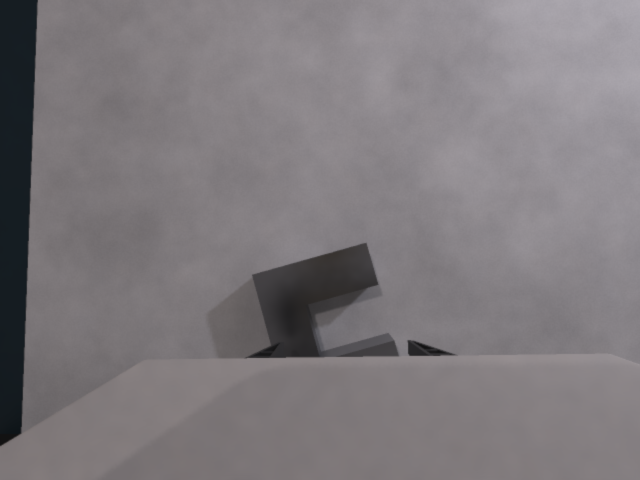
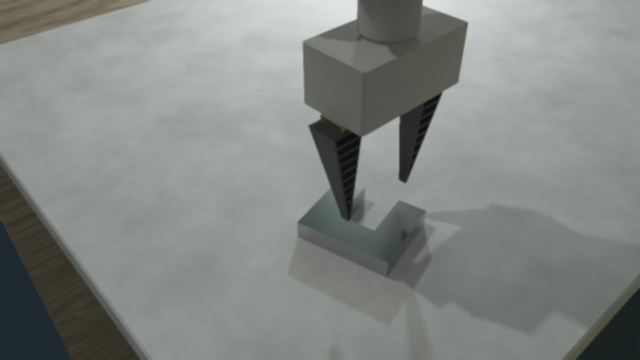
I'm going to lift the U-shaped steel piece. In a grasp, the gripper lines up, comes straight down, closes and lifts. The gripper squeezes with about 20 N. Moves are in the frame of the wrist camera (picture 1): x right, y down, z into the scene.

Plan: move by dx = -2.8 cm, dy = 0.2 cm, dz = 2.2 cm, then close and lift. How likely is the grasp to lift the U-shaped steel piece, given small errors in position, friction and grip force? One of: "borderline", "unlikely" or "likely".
borderline

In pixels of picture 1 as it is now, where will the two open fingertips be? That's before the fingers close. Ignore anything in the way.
(240, 338) and (349, 336)

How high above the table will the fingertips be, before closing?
1.3 cm
